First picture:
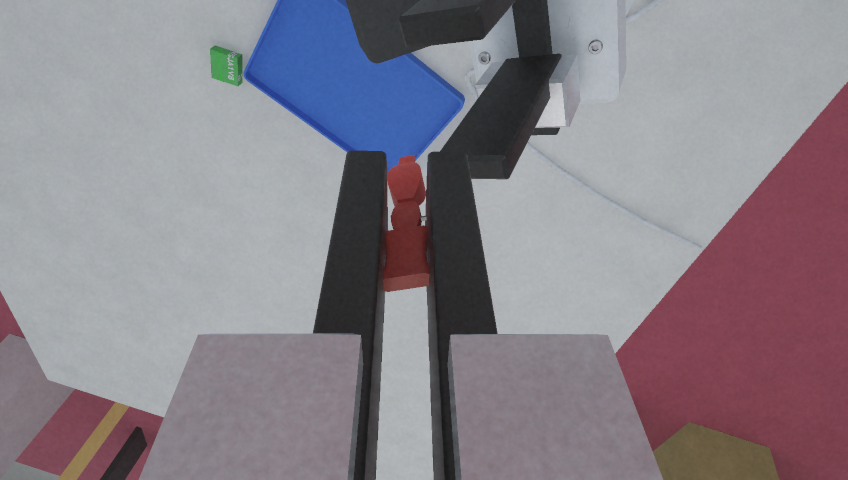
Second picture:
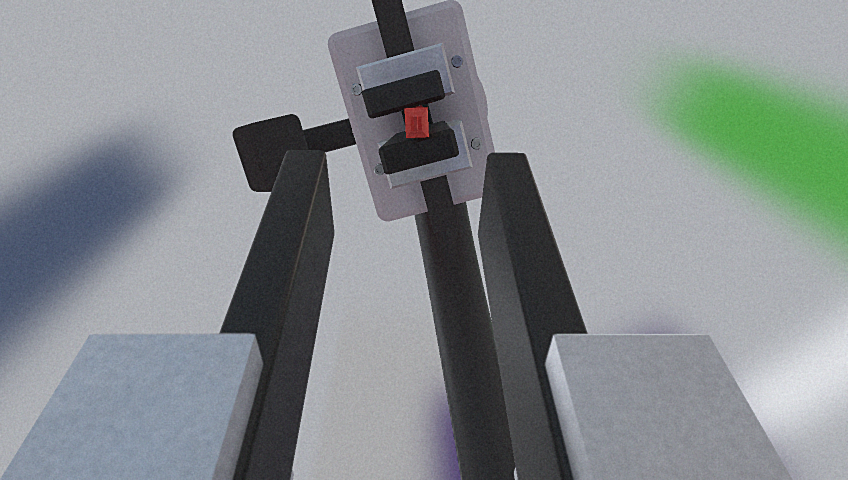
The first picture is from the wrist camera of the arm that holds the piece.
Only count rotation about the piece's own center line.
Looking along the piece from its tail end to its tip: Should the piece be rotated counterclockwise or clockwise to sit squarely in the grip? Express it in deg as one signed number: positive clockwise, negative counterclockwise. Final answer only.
12
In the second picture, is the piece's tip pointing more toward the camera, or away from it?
toward
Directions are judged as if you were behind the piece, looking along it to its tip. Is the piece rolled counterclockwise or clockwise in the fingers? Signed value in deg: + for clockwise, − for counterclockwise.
-12
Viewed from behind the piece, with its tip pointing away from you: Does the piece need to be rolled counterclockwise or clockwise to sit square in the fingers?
clockwise
